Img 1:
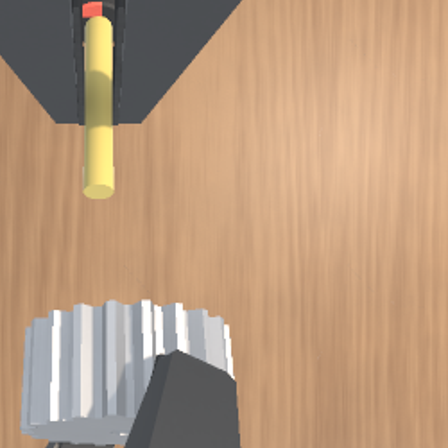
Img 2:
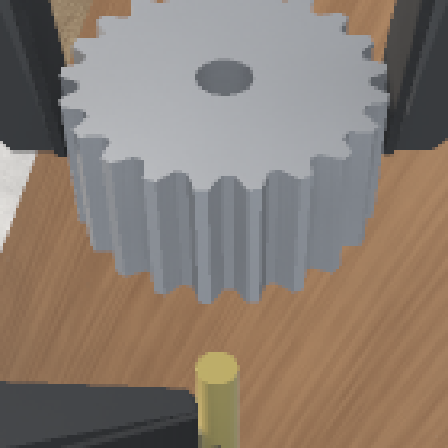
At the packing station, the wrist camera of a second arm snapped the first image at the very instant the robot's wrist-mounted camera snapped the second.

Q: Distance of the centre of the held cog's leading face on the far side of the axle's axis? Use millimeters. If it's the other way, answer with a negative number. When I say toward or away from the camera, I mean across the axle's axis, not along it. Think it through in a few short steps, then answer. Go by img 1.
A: Img 1: leading end at (126, 334), axle at (98, 191)
Img 2: leading end at (226, 192), axle at (216, 367)
Let g be the gap along the axis, d the offset away from img 1's camera, and s the offset to the right in img 1
s ≈ 5.1 mm
In img 1 it looks 26.5 mm out along the axis: 0.86 g + 0.5 d - 0.01 s = 26.5
In img 2 it looks 1.7 mm across the axis (right is positive): 0.93 d - 0.36 s = 1.7
Solving: g = 28.7 mm, d = 3.8 mm
So: 3.8
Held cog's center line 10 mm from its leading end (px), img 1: (127, 388)
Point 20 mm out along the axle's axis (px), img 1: (98, 284)
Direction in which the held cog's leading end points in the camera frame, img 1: [0.00, -0.91, 0.42]
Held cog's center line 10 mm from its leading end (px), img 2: (225, 130)
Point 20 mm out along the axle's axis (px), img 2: (214, 273)
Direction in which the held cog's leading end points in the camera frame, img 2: [-0.01, 0.62, 0.78]
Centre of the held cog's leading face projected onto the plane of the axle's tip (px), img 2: (227, 334)
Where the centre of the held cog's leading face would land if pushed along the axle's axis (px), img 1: (123, 200)
